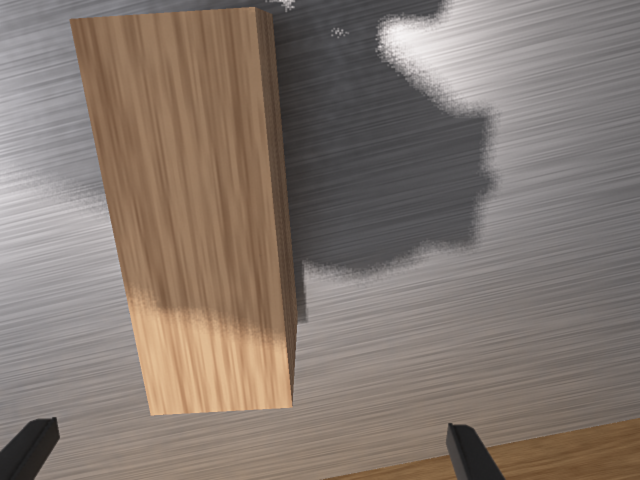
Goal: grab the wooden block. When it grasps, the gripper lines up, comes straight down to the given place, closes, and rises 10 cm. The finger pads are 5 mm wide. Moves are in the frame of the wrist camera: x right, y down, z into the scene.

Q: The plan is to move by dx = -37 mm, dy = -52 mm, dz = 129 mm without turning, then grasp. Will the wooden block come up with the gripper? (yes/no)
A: yes

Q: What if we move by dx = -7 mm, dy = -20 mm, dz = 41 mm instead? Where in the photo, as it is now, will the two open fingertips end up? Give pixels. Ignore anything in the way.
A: [105, 297] and [385, 302]

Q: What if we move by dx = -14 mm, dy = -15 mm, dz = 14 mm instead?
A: [21, 337] and [365, 343]

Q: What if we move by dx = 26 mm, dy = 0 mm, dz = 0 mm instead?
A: [193, 427] and [580, 432]
